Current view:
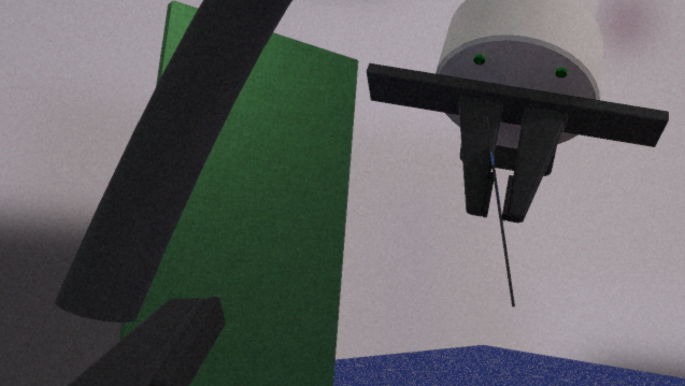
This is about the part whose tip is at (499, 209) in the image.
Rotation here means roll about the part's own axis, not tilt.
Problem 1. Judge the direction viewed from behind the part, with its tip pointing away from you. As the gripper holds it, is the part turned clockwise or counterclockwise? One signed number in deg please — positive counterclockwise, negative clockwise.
-18
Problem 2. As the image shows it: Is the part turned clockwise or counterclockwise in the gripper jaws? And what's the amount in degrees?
Counterclockwise, 18°
